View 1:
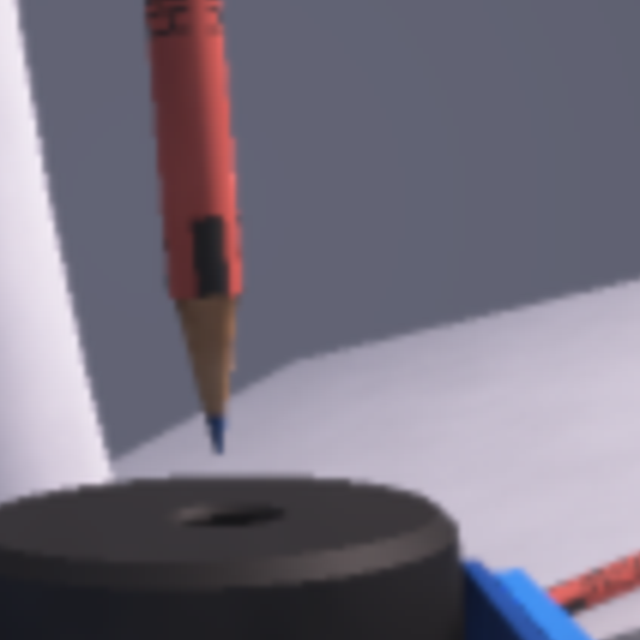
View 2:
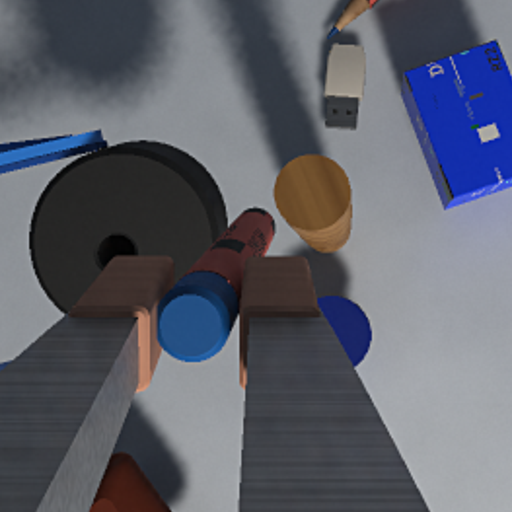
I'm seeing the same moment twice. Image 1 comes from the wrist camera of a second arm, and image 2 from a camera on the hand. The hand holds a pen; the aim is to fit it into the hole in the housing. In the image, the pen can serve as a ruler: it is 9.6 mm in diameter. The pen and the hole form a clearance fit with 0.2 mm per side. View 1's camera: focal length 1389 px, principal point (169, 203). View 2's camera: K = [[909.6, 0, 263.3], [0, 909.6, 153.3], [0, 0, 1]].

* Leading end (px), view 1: (218, 453)
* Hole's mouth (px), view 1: (226, 514)
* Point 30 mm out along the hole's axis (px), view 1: (215, 215)
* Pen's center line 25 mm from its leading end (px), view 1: (203, 259)
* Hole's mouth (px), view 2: (116, 253)
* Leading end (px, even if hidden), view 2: (261, 218)
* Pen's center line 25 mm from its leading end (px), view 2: (253, 230)
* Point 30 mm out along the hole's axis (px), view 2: (91, 276)
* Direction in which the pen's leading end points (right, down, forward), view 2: [0.07, -0.03, 1.00]
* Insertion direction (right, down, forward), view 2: [0.03, -0.07, 1.00]
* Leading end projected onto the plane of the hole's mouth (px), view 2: (261, 218)
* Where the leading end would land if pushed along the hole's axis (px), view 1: (218, 458)
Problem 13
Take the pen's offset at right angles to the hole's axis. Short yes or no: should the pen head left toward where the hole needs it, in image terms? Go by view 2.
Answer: Yes
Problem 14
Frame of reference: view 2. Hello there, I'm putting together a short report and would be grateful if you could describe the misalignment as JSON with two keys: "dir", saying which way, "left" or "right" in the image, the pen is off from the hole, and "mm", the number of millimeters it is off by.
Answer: {"dir": "right", "mm": 38}
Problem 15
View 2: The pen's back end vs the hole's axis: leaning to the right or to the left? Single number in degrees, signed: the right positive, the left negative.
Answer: -2
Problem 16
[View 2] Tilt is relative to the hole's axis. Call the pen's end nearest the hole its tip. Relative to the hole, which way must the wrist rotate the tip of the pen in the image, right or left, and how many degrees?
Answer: Left, 2 degrees
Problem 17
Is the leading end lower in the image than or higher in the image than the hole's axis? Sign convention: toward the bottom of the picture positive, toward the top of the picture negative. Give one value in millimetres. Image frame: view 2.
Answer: -9
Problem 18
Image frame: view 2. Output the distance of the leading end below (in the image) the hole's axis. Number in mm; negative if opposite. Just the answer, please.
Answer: -9
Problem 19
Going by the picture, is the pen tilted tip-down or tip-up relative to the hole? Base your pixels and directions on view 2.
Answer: tip-down
